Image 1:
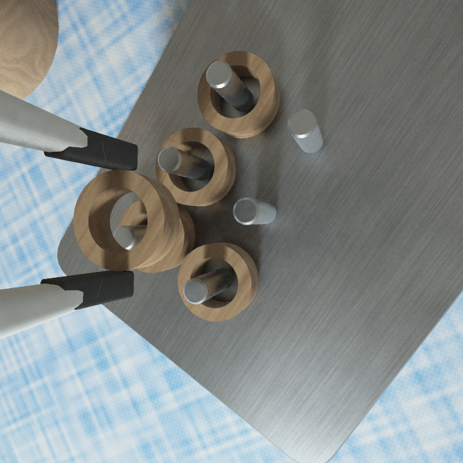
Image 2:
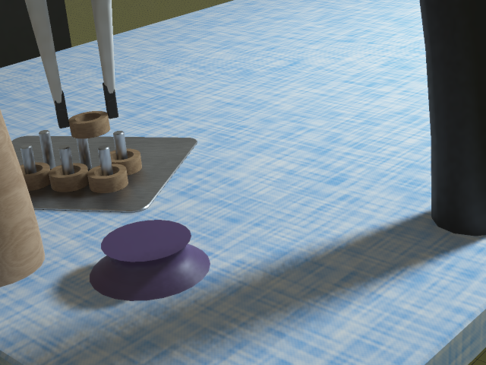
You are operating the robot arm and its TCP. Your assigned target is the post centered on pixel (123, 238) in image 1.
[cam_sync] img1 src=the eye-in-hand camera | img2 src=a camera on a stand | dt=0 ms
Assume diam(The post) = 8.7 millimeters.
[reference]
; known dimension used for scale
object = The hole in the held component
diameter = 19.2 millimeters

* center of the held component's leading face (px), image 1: (136, 221)
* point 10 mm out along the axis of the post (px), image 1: (106, 239)
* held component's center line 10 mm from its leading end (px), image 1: (120, 220)
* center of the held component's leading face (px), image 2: (91, 132)
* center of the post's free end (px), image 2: (103, 147)
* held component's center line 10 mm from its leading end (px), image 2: (88, 119)
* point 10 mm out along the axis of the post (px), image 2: (101, 134)
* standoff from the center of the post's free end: 9.6 mm
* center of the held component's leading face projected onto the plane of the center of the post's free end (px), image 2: (92, 144)
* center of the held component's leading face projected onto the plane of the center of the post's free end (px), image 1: (151, 221)

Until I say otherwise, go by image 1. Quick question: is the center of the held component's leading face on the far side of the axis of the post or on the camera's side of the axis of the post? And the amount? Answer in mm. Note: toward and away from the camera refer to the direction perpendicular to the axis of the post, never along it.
camera's side, 11.1 mm

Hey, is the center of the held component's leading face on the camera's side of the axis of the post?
yes

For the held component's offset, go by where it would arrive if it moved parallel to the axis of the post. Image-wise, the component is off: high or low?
High

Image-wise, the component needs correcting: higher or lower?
Lower

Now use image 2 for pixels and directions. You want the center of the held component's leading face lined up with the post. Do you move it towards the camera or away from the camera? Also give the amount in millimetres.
towards, 9.9 mm

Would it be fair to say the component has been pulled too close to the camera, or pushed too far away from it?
pushed
